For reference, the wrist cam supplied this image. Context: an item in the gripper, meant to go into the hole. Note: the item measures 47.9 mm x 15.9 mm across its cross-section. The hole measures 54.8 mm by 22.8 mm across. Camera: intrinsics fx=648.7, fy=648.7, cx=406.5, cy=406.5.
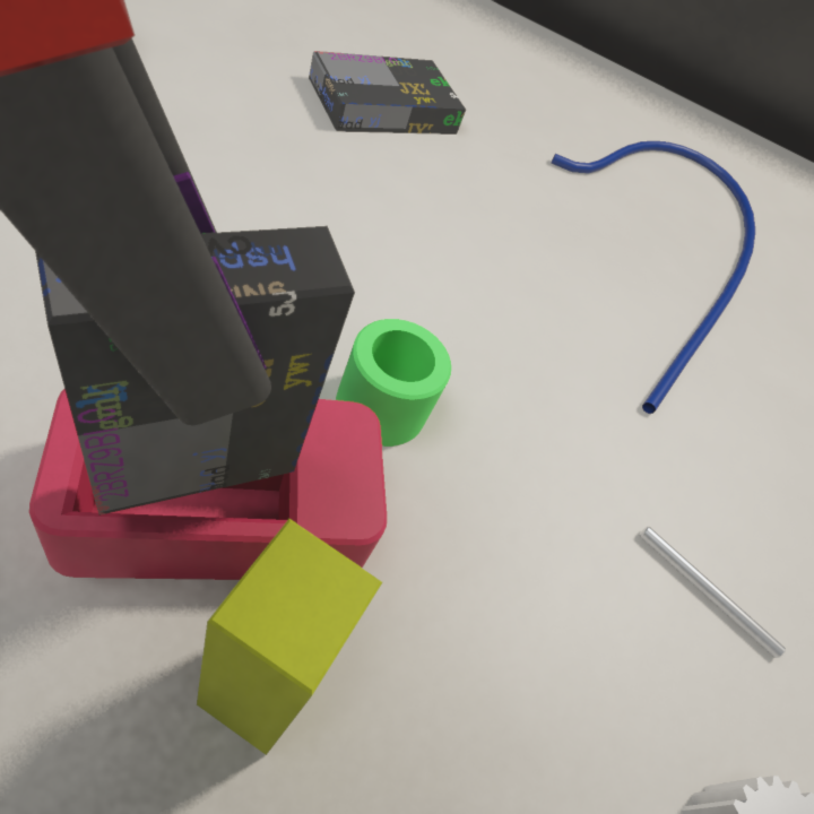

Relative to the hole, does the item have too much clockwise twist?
No.
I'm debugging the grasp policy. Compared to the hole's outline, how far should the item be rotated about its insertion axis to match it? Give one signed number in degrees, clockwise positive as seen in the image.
18°
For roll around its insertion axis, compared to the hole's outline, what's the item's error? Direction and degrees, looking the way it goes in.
Counterclockwise 18°
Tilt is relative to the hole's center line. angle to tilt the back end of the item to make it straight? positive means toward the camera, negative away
-4°
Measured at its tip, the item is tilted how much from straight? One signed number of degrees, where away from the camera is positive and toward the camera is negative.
+4°
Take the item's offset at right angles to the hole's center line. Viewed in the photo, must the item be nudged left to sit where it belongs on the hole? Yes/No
Yes
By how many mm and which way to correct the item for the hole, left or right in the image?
1.3 mm left
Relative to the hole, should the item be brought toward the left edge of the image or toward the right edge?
It should be brought toward the left edge.
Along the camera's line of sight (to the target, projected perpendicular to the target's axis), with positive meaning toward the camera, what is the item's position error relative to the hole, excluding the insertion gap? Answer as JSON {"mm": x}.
{"mm": 3.3}
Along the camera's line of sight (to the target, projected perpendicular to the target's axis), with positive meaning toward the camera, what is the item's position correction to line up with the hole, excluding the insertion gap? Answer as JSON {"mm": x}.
{"mm": -3.3}
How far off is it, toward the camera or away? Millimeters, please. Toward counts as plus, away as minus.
+3.3 mm
